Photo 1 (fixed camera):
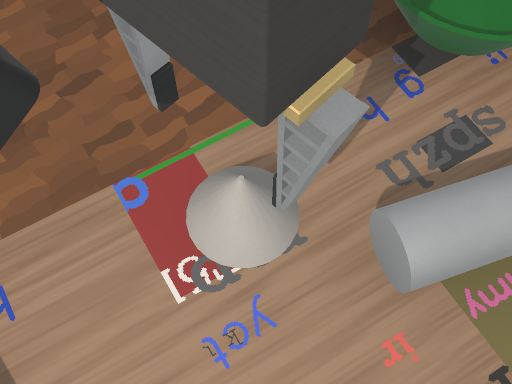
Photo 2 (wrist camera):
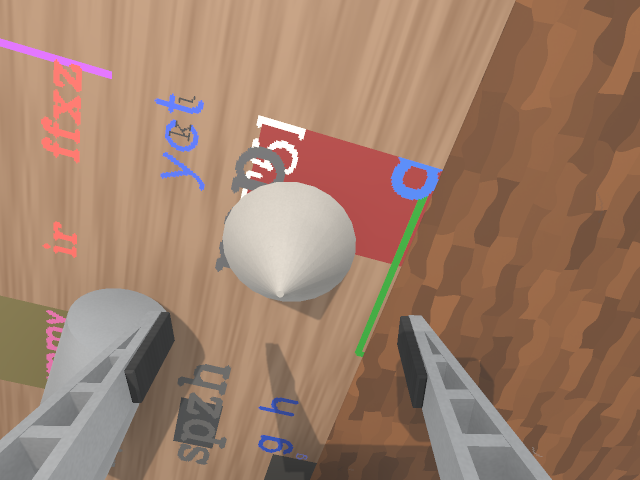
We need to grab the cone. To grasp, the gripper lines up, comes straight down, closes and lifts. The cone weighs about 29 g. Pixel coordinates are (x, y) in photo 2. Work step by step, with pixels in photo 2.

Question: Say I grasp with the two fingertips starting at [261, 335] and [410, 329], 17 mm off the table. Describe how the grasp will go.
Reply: Way in: clear.
Between the pads: nothing. They close 12 mm to the side of it.
Answer: The fingers miss it, and close on air.
